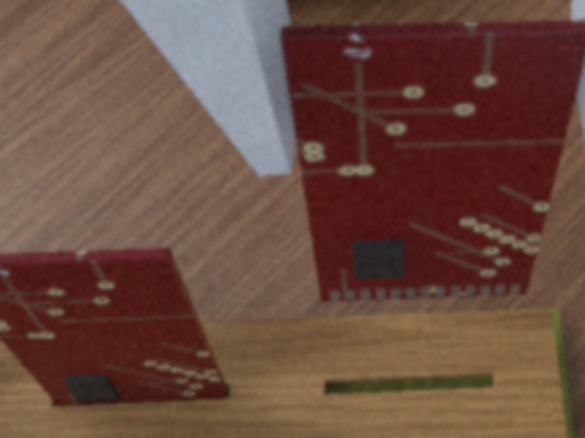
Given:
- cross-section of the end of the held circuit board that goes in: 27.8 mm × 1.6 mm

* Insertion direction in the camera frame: [-0.05, 0.57, 0.82]
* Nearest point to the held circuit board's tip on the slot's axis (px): (412, 284)
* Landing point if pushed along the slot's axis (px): (419, 391)
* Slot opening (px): (410, 383)
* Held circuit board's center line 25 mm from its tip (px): (428, 211)

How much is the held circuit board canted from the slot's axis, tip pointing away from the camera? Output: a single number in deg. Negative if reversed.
0
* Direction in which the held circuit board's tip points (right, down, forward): [-0.05, 0.57, 0.82]
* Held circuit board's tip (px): (424, 293)
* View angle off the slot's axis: 18°

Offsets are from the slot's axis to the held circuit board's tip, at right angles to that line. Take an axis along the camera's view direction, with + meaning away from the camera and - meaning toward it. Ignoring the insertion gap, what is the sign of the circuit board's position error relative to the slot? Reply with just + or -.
-

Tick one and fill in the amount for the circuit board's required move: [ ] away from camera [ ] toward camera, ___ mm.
Away from camera, 1.3 mm
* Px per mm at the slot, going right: 5.9
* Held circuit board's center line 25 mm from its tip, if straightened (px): (428, 211)
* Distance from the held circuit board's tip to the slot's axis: 2.0 mm
